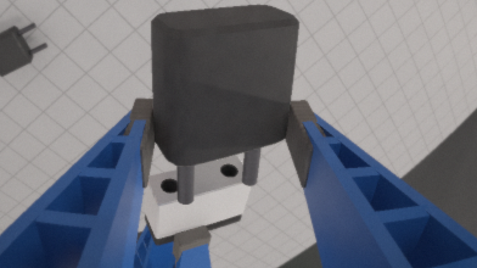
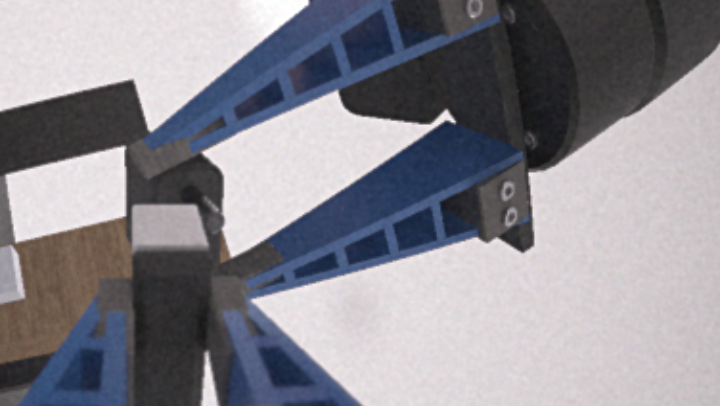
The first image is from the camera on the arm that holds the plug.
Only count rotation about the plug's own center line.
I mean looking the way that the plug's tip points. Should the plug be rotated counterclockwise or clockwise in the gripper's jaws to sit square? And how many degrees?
Clockwise, 24 degrees
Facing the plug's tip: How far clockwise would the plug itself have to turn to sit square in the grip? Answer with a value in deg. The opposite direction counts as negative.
-24
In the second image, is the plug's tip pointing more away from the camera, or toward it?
Toward
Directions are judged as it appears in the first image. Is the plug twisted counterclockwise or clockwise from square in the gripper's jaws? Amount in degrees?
Counterclockwise, 24 degrees
